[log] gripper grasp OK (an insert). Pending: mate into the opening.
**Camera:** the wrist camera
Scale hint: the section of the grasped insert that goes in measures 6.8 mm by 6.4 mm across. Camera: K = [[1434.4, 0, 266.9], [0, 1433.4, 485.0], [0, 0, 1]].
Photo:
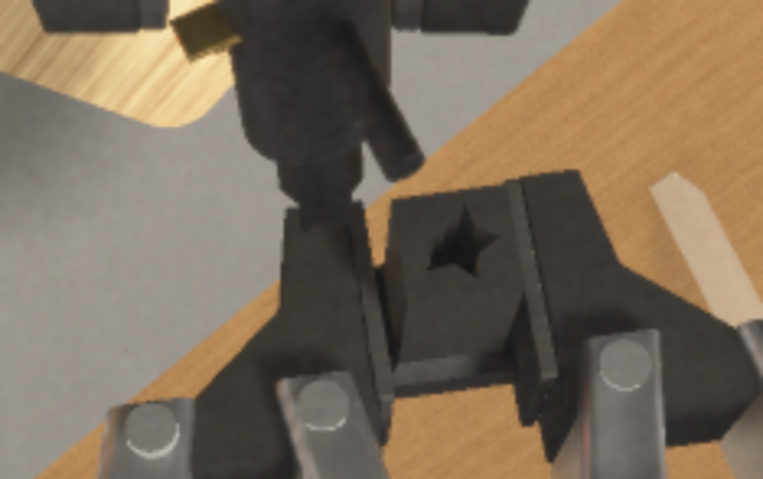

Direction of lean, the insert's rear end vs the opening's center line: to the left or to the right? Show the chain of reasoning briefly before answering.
Tip at (323, 198)
20 mm back along its center line: (312, 68)
If it were straight, that would be at (324, 66)
The difference has a component of 11.3 px to the left
At about 14.88 px/mm, that's 11.3 / 14.88 = 0.8 mm
Its rear end leans asin(0.8 / 20) = 2° that way, so its tip points to the right
So: Left
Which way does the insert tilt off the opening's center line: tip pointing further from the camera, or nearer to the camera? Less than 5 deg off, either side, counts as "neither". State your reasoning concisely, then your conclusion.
If it were straight, the insert would be seen about 26° from end-on
It's seen about 25° from end-on
Its rear end leans 26 - 25 = 1° nearer to the camera, so its tip points further from the camera
So: neither
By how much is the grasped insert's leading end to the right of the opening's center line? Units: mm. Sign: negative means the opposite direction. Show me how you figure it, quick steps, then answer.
Tip at (323, 198), opening at (457, 242)
Gap along the axis ≈ 7.6 mm
Pushed straight in, it lands at (322, 237)
Its miss has a component of 134.5 px to the left
Scale that way ≈ 11.73 px/mm
Offset = 134.5 / 11.73 = 11.5 mm
So: -11.5
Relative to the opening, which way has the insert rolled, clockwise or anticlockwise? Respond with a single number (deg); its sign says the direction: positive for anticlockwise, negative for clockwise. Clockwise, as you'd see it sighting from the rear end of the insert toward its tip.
+17
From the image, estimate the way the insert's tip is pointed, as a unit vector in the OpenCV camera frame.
[0.07, 0.24, 0.97]
